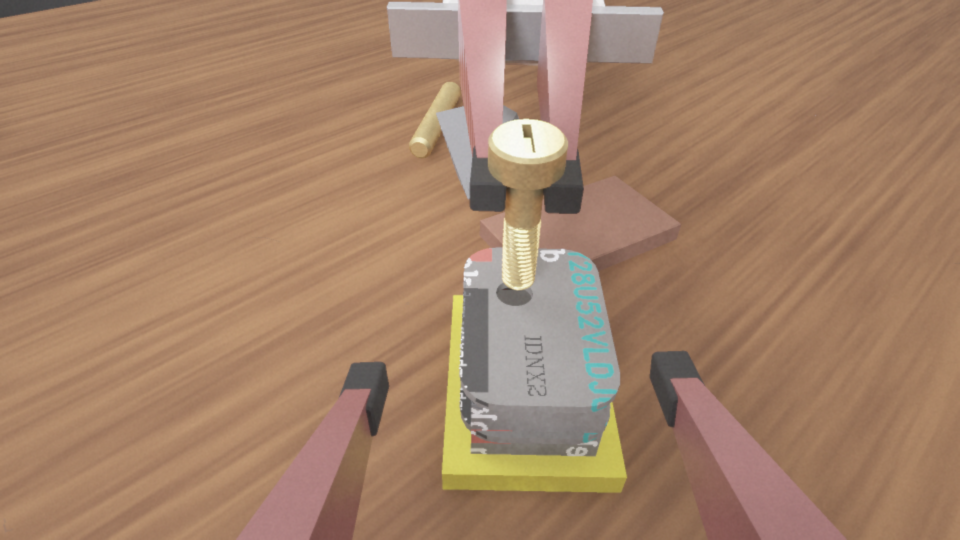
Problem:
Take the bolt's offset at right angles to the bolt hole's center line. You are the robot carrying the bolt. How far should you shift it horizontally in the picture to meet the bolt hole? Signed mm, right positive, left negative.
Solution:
-1 mm

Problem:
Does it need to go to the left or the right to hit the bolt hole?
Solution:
left

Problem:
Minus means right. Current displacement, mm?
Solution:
-1 mm

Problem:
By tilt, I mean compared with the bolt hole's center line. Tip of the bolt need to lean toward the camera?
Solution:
Yes

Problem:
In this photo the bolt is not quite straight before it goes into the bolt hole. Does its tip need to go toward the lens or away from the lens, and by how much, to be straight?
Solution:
Toward the lens, 3°

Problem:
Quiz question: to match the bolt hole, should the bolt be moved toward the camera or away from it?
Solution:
Away from it
